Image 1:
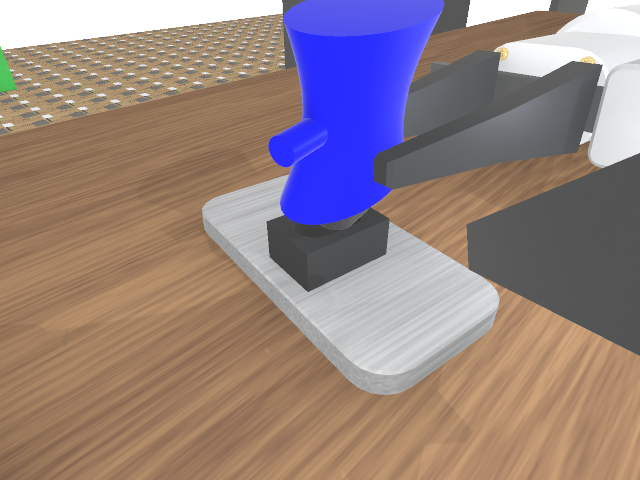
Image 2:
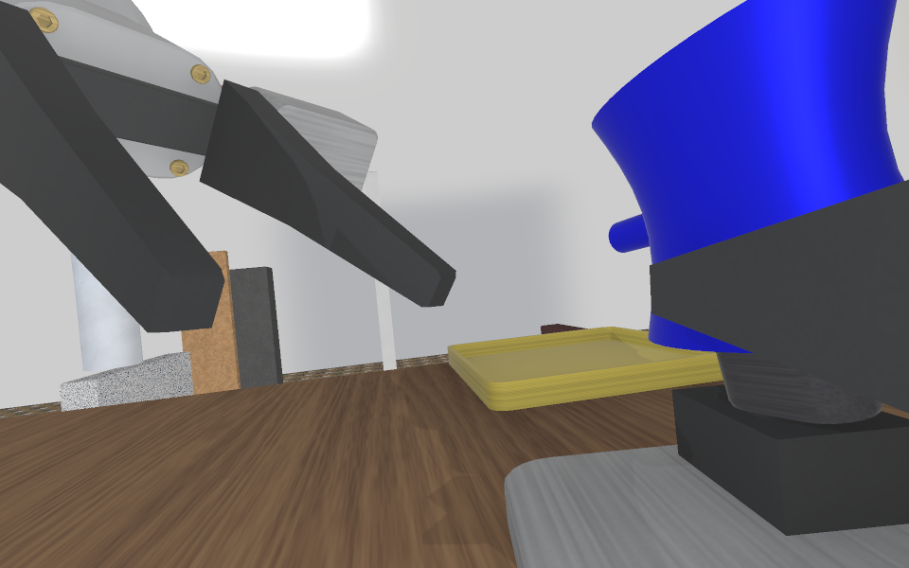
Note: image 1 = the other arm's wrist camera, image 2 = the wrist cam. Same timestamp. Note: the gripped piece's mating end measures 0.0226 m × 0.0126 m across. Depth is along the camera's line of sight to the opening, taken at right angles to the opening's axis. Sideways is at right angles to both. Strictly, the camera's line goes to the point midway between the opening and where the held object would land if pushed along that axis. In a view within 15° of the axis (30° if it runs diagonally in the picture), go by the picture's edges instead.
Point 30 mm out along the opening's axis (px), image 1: (329, 127)

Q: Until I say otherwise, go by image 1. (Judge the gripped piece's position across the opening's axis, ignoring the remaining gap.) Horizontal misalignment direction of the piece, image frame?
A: right

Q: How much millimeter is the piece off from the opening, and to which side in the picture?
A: 4.6 mm to the right
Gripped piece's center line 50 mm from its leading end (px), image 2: (719, 115)
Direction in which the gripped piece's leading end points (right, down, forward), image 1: [-0.08, 0.74, 0.67]
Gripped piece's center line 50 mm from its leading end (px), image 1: (366, 47)
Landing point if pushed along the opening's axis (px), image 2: (799, 413)

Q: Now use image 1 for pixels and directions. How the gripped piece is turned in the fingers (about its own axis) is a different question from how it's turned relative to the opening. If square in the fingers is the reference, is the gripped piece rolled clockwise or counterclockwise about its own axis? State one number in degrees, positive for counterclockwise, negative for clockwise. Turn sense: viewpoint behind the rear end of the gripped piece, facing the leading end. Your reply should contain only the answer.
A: 18

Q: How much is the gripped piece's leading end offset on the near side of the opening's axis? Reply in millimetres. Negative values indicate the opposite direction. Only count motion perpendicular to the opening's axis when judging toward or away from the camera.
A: -3.7

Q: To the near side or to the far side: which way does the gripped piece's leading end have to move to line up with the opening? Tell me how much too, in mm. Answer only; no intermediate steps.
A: Near side, 3.7 mm

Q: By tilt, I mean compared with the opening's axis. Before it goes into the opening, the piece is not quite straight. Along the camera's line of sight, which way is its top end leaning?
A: Toward the camera

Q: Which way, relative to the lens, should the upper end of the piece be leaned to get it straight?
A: Away from the lens
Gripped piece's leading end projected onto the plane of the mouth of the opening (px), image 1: (343, 214)
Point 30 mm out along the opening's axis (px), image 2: (757, 236)
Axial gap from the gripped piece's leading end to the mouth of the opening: 1.4 mm

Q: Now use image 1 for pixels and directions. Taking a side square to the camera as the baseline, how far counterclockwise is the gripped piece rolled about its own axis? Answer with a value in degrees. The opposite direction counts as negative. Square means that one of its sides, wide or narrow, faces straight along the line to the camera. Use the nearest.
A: -29

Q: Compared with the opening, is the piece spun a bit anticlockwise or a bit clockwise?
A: anticlockwise

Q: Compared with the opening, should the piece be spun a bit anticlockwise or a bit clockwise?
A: clockwise
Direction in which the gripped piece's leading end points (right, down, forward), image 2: [0.25, 0.97, -0.02]
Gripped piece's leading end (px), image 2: (799, 404)

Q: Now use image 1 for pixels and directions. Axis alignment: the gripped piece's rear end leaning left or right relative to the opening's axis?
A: Right
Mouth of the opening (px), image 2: (775, 403)
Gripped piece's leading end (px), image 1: (343, 210)
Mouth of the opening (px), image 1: (328, 220)

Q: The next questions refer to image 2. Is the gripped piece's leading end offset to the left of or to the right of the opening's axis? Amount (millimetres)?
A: Right, 3.4 mm

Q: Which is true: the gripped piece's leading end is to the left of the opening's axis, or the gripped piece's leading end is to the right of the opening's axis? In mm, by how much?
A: Right, 3.4 mm
